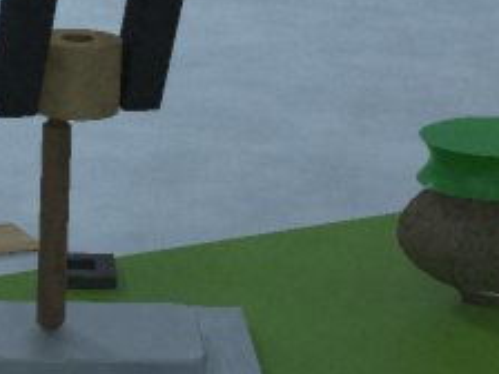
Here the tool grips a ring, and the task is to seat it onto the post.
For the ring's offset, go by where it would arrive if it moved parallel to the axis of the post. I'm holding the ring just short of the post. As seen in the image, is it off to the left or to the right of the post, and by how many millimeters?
To the right, 4.4 mm
